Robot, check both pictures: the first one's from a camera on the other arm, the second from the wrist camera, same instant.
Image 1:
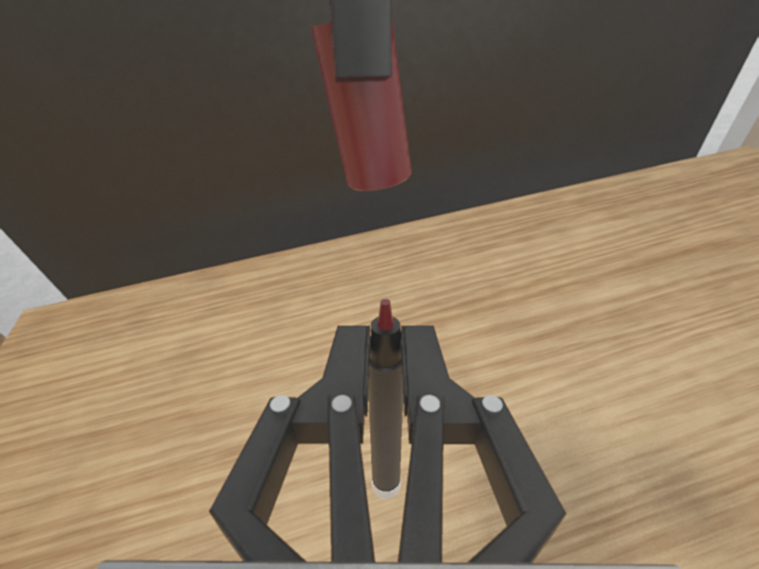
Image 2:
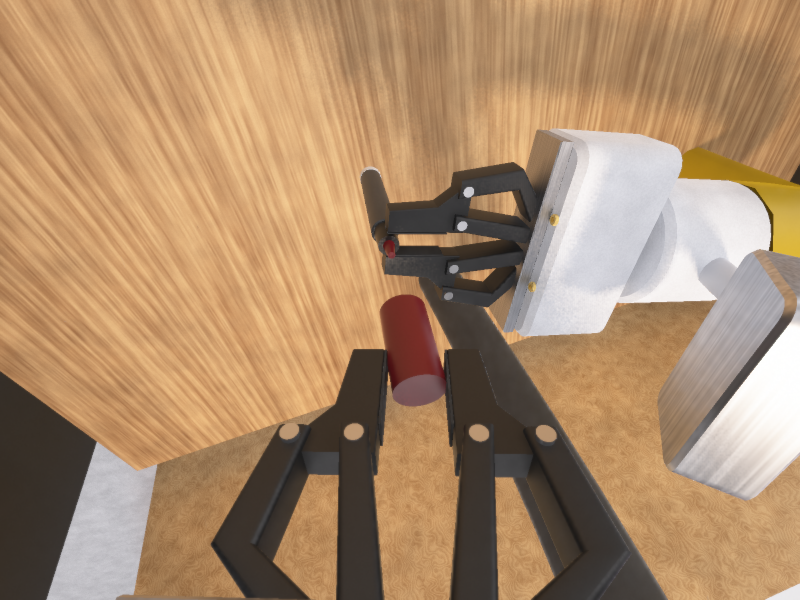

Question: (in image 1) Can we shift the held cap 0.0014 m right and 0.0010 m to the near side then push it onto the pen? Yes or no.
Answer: No. Tilt the held cap's tail end 9° right, pivoting on its leading end. Then make that move, and slide it straight on.

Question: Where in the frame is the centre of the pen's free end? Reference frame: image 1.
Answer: (385, 301)

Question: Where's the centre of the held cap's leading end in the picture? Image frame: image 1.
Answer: (379, 177)

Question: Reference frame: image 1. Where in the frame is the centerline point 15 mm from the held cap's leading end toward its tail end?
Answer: (367, 112)

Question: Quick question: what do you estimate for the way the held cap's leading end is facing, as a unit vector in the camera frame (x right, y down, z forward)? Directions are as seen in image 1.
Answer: [0.17, 0.80, 0.57]

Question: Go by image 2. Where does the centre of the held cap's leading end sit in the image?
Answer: (402, 310)

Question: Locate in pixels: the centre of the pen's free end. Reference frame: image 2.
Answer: (391, 255)

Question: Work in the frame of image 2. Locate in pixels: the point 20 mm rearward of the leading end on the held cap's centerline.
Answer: (412, 357)

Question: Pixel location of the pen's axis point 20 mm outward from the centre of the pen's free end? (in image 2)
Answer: (398, 280)

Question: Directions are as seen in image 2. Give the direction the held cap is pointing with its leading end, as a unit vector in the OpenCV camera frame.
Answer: [-0.15, -0.69, 0.71]

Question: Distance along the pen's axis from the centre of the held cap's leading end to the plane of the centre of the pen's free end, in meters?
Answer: 0.0373 m

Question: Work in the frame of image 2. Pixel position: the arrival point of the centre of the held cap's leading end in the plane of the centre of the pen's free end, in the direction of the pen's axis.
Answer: (388, 258)

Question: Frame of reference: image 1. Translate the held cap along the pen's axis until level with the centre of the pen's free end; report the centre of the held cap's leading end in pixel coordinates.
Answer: (380, 299)
